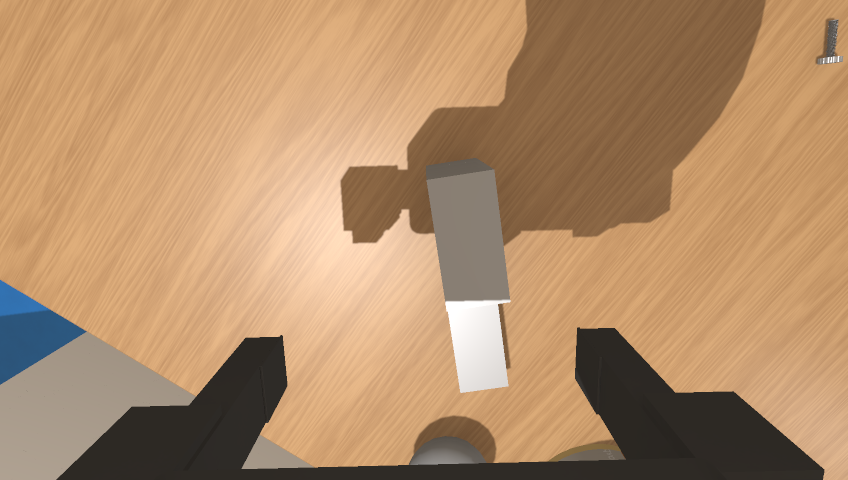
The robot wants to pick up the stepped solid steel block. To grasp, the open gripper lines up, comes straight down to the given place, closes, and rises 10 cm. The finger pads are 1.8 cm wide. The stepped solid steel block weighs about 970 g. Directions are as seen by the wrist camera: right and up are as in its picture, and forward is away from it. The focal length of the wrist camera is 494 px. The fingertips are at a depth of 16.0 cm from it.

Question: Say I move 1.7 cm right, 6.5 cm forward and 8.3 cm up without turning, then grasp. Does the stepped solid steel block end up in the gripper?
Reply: No.

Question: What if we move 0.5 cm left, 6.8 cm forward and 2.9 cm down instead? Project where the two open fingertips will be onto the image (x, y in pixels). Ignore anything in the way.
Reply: (314, 387) and (518, 382)

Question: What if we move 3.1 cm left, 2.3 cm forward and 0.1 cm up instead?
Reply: (220, 343) and (473, 337)

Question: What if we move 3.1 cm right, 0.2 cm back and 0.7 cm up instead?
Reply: (380, 341) and (674, 333)

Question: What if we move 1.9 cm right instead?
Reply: (342, 360) and (633, 353)

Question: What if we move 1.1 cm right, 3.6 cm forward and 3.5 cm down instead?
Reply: (338, 426) and (575, 420)

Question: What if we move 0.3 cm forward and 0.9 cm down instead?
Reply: (288, 384) and (572, 377)

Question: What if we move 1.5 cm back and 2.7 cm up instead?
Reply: (271, 282) and (591, 273)

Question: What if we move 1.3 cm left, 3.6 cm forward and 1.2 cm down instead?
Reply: (277, 368) and (514, 362)
